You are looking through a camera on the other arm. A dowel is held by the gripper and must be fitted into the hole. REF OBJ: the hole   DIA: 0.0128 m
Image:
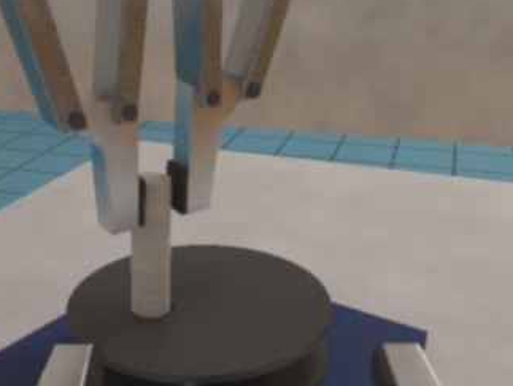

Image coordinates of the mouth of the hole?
[154, 308]
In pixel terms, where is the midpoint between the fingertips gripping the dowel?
[155, 215]
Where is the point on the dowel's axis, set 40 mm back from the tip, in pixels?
[150, 192]
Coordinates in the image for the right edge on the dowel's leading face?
[169, 307]
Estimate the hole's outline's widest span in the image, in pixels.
39 px
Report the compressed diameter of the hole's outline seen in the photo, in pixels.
19 px
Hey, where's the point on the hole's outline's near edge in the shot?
[155, 317]
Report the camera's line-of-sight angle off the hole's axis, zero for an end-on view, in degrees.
60.4 degrees
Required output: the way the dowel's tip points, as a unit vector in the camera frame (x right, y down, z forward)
[-0.03, 0.91, 0.42]
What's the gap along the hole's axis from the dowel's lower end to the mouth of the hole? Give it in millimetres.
0.5 mm
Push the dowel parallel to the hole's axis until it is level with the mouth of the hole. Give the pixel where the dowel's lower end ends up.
[151, 309]
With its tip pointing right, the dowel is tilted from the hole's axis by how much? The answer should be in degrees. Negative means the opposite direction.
-2.5
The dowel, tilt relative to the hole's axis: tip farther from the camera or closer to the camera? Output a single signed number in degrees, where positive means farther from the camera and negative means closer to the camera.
-1.4
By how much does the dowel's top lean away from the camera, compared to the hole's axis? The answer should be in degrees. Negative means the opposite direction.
1.4
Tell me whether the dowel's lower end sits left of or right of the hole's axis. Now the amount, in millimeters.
left, 1.2 mm
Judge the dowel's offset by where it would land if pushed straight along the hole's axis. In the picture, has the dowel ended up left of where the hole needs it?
Yes
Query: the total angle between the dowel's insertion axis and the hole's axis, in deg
2.8 degrees
